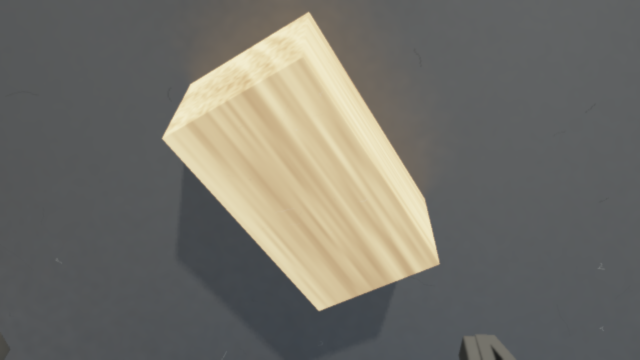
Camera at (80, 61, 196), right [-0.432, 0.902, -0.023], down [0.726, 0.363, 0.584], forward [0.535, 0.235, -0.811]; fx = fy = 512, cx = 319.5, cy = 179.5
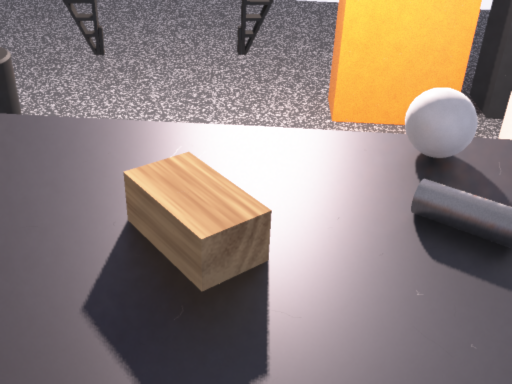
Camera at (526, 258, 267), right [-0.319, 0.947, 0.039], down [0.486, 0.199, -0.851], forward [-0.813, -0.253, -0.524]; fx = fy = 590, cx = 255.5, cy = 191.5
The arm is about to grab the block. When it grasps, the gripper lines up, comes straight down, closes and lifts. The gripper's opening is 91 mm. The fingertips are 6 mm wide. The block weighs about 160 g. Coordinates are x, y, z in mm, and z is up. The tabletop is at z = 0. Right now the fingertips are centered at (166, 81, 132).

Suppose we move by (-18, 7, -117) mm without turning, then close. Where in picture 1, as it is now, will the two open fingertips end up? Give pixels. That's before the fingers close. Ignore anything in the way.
(193, 54) and (440, 54)

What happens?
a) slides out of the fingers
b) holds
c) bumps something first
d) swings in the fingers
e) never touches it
a

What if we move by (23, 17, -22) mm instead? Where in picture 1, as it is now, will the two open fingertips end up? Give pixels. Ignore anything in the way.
(107, 335) and (447, 340)

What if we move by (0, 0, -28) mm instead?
(64, 244) and (437, 247)
